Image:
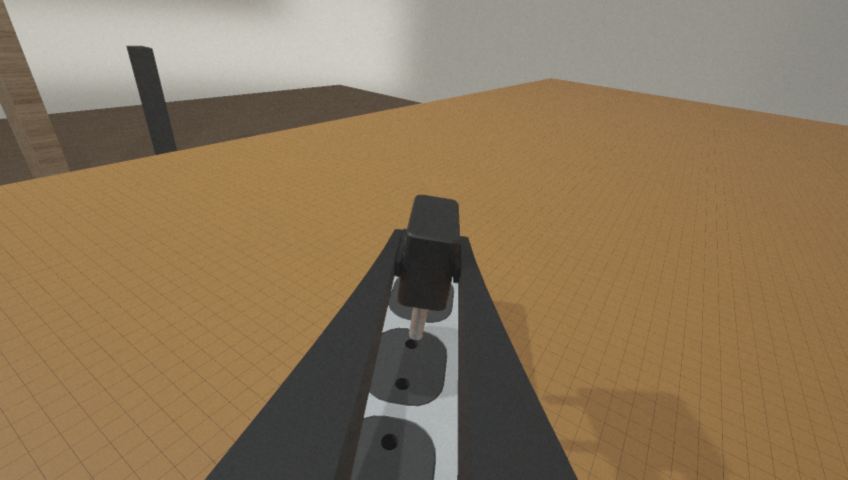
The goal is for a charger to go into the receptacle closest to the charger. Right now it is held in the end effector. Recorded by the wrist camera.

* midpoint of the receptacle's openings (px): [407, 362]
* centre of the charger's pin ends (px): [417, 317]
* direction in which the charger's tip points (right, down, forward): [-0.15, 0.88, 0.45]
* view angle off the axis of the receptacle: 42.3°
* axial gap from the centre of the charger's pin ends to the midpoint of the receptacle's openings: 21 mm
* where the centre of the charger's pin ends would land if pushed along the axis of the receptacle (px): [413, 362]
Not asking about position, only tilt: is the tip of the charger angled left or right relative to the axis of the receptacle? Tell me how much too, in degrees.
left, 3.1°
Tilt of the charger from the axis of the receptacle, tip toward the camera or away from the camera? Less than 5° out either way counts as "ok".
ok
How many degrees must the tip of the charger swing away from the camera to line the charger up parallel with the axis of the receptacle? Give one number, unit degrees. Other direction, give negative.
3.2
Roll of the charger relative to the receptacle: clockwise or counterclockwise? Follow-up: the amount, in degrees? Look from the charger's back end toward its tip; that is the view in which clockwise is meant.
counterclockwise, 3.7°
